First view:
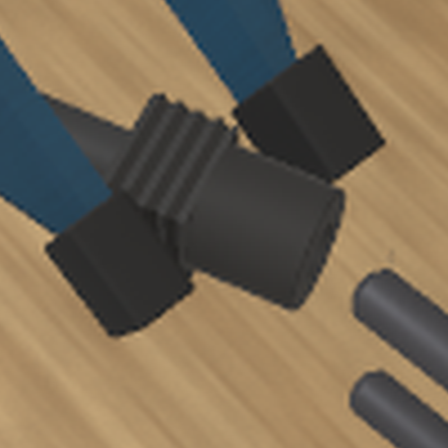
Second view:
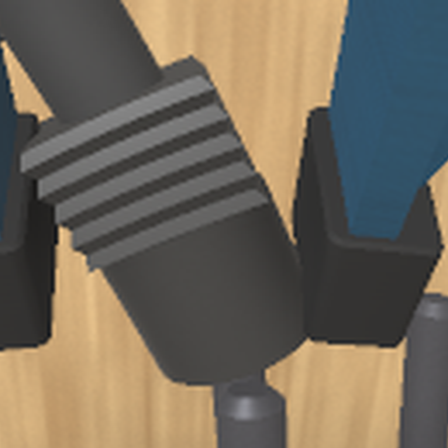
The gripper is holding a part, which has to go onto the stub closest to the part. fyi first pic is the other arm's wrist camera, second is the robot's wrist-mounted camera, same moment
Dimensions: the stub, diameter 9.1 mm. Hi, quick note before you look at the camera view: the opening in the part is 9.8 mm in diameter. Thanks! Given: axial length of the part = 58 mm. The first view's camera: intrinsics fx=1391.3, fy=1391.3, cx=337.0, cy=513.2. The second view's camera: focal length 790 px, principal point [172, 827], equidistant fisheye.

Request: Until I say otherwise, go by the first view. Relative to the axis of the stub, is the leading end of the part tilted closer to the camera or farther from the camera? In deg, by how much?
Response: farther, 12.1°
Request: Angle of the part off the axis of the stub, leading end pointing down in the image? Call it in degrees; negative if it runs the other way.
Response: -14.8
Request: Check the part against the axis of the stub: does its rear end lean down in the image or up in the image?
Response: down
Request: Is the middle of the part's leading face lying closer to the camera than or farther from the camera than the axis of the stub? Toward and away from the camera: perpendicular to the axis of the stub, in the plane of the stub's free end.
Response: closer
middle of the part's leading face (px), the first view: [319, 252]
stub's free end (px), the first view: [363, 286]
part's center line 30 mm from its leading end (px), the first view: [141, 175]
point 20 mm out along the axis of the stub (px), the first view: [267, 210]
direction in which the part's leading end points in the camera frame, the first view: [0.91, 0.41, -0.08]
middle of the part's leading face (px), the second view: [238, 336]
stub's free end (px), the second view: [249, 389]
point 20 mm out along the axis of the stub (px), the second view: [238, 239]
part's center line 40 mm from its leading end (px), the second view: [72, 35]
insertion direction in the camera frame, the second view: [0.11, 0.52, 0.85]
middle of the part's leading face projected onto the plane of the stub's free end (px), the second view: [242, 395]
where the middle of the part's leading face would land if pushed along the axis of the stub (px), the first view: [359, 283]
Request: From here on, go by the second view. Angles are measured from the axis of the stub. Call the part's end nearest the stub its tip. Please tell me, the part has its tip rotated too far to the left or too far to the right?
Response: Too far to the right.
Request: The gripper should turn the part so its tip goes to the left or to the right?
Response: So the tip goes to the left.
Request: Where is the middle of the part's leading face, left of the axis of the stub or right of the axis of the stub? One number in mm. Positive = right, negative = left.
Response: -0.8
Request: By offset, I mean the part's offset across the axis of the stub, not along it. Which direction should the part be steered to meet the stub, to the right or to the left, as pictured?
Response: It should be steered to the right.
